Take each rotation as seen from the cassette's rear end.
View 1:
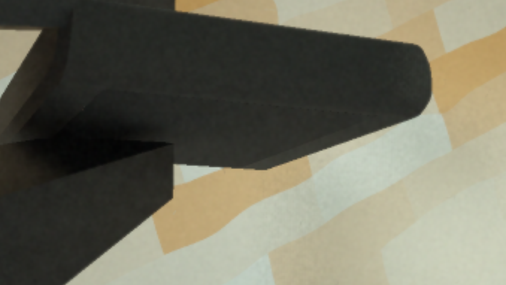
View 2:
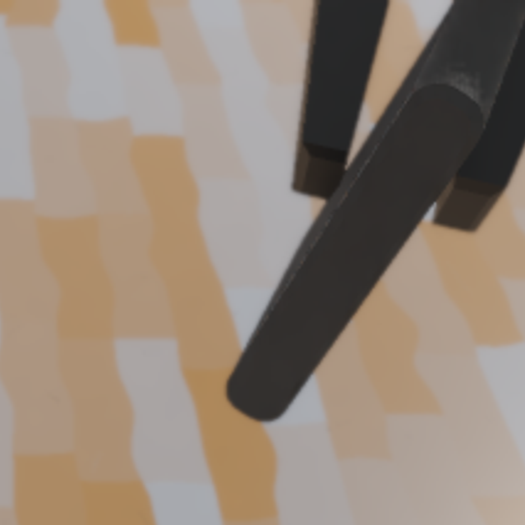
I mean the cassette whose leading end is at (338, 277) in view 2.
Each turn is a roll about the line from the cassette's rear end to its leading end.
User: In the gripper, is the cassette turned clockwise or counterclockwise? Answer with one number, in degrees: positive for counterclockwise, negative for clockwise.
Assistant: 16.4
